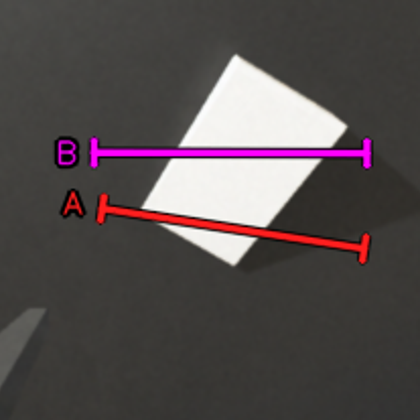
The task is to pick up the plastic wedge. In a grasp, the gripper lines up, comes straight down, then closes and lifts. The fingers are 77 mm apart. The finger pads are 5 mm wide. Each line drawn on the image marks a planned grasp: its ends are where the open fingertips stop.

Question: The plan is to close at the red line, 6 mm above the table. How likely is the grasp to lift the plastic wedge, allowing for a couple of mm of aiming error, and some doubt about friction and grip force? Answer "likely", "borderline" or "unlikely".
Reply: unlikely
